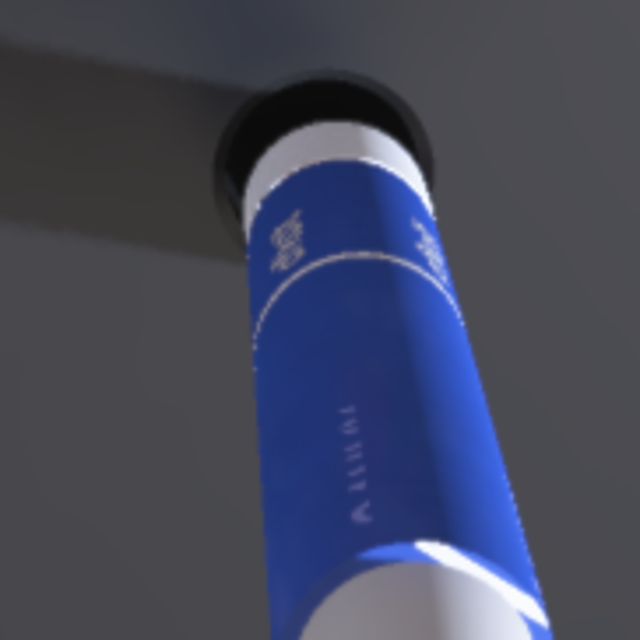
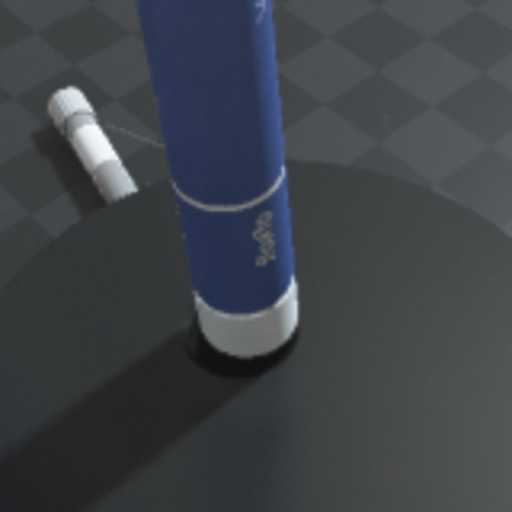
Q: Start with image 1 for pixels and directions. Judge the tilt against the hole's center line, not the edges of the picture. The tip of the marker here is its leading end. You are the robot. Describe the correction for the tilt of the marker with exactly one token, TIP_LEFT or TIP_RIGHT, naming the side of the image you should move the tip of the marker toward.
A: TIP_LEFT
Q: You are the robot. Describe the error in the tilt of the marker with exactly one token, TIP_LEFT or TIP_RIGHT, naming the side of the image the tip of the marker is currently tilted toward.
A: TIP_RIGHT
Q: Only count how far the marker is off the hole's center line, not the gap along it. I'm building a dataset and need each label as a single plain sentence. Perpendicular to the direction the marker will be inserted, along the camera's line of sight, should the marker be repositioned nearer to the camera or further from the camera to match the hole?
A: It should be repositioned nearer to the camera.
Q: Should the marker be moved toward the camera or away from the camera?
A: toward the camera
